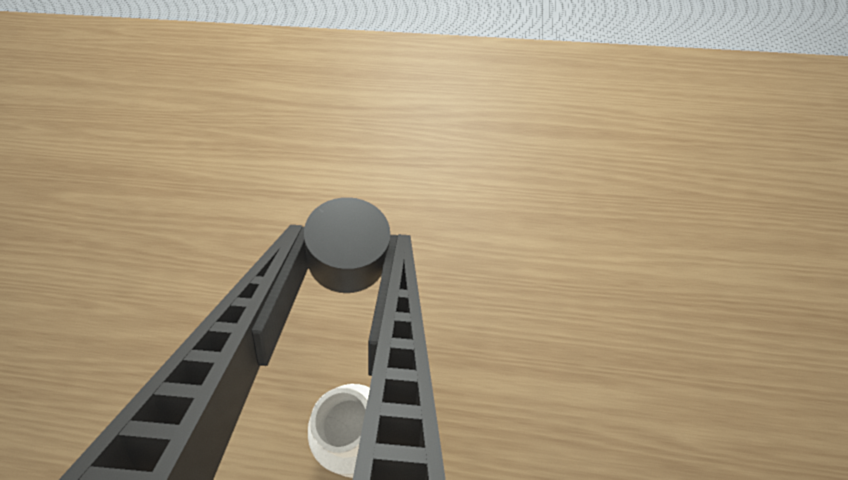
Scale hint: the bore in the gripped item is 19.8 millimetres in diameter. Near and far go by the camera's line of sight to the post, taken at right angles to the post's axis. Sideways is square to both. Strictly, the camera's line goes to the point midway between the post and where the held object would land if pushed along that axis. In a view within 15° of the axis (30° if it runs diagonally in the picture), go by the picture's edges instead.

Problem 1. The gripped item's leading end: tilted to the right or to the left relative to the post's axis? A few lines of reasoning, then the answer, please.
Leading end at (347, 258)
10 mm back along its center line: (347, 239)
If it were straight, that would be at (340, 241)
The difference has a component of 6.5 px to the right
At about 3.74 px/mm, that's 6.5 / 3.74 = 1.7 mm
Its back end leans asin(1.7 / 10) = 10° that way, so its leading end points to the left
Answer: left
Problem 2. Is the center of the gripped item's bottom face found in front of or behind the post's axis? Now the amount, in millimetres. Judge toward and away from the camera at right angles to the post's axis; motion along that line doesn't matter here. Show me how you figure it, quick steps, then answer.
Leading end at (347, 258), post at (340, 419)
Gap along the axis ≈ 27.9 mm
Pushed straight on, it lands at (361, 296)
Its miss has a component of 92.8 px away from the viewer
Scale that way ≈ 3.0 px/mm
Offset = 92.8 / 3.0 = 30.9 mm
Answer: 30.9 mm behind
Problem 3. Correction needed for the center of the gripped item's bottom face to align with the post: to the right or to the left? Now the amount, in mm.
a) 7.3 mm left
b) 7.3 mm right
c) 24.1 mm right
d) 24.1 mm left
d
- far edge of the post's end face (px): (326, 392)
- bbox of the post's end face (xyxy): [309, 387, 372, 453]
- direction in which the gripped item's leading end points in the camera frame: [-0.14, 0.54, 0.83]
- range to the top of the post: 15.2 cm
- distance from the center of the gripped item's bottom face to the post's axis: 39.2 mm
